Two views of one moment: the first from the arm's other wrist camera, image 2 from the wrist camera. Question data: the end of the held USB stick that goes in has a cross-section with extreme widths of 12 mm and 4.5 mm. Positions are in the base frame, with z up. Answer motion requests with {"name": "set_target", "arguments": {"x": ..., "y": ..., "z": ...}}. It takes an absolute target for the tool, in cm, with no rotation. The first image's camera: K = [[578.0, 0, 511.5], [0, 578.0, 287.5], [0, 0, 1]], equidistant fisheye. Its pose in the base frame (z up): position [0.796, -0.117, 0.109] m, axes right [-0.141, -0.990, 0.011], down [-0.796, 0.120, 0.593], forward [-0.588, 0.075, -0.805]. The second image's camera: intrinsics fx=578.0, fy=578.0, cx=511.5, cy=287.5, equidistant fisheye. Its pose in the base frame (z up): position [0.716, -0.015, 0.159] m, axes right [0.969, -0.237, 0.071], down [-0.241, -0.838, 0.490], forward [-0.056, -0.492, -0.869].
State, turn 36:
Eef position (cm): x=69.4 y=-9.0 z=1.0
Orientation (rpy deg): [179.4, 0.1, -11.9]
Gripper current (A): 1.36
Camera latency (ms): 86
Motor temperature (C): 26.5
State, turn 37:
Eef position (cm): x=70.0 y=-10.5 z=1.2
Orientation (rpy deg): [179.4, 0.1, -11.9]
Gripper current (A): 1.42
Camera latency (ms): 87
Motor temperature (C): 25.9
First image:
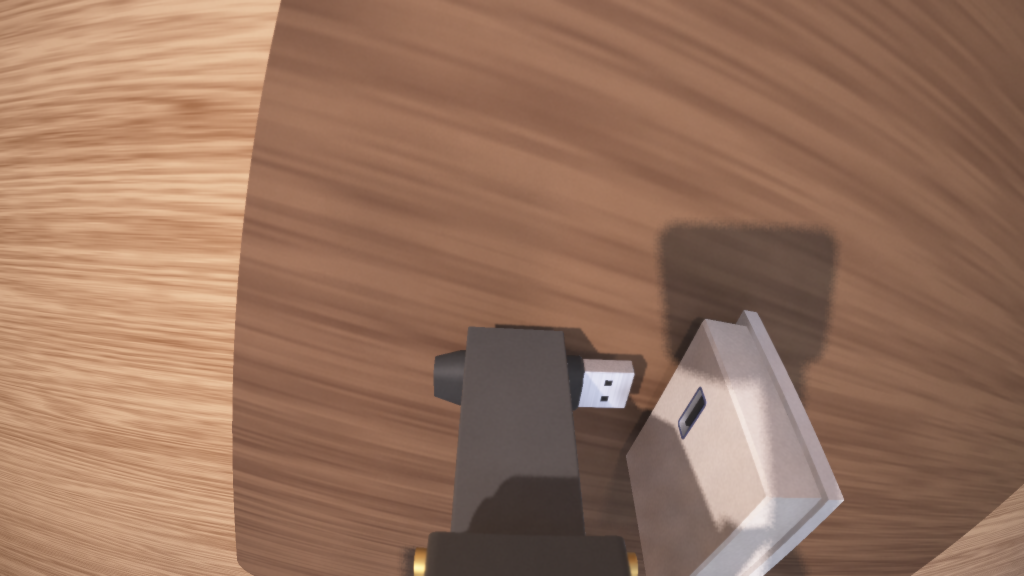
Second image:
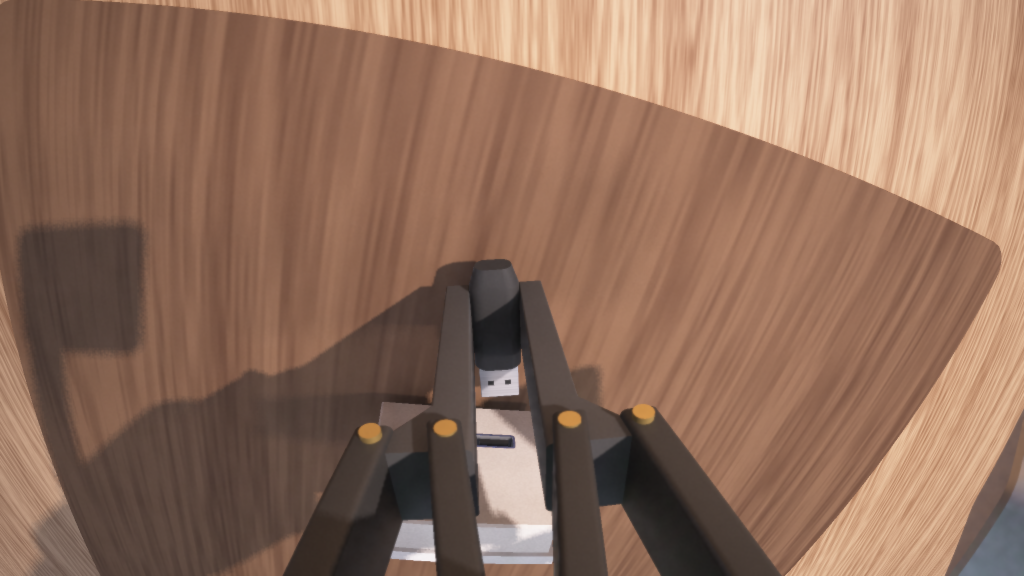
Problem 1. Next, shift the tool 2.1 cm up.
{"name": "set_target", "arguments": {"x": 70.0, "y": -10.5, "z": 3.3}}
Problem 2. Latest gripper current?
1.42 A
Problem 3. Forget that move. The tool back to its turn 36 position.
{"name": "set_target", "arguments": {"x": 69.4, "y": -9.0, "z": 1.0}}
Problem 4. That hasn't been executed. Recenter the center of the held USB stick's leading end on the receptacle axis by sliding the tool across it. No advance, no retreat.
{"name": "set_target", "arguments": {"x": 70.0, "y": -10.5, "z": 1.9}}
